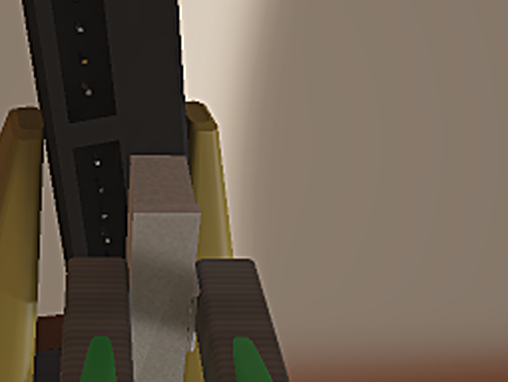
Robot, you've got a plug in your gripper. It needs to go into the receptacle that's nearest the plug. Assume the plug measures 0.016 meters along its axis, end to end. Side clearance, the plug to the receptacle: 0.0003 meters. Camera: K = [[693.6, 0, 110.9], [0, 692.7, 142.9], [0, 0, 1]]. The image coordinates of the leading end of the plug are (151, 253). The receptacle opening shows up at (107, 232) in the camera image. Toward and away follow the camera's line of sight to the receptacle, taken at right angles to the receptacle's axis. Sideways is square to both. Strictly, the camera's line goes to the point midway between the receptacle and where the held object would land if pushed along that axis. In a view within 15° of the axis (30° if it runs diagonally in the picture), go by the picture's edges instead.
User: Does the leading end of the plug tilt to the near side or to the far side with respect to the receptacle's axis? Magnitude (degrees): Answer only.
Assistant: near side, 2°
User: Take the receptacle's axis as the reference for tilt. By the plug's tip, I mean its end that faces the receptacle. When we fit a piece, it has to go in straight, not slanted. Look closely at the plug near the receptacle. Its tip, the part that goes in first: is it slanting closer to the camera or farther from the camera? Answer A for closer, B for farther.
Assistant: A
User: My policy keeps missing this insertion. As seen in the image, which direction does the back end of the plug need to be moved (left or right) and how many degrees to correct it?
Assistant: Right, 12 degrees
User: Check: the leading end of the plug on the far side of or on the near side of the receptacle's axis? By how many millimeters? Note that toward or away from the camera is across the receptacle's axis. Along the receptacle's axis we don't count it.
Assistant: near side, 7.4 mm
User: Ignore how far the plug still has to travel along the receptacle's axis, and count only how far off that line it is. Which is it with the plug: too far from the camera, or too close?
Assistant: Too close to the camera, 7.4 mm.
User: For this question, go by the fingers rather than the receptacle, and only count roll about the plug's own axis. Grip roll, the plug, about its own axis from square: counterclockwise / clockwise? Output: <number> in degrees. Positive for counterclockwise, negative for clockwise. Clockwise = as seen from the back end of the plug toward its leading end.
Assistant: 0
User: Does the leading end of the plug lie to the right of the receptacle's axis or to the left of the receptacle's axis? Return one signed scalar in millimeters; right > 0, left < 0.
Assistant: 5.9
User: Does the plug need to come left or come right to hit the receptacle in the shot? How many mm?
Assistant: Left, 5.9 mm
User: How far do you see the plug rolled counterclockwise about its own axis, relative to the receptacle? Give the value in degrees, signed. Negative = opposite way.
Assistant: -7
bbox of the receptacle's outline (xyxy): [72, 139, 138, 315]
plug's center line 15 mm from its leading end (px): (158, 318)
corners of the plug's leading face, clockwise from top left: (130, 154), (185, 154), (169, 337), (122, 337)
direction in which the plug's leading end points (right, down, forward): [-0.01, -0.51, 0.86]
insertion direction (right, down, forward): [-0.20, -0.40, 0.89]
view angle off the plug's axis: 40°
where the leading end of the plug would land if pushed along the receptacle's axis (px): (122, 191)
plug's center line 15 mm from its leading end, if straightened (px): (177, 308)
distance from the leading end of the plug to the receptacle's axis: 9.5 mm
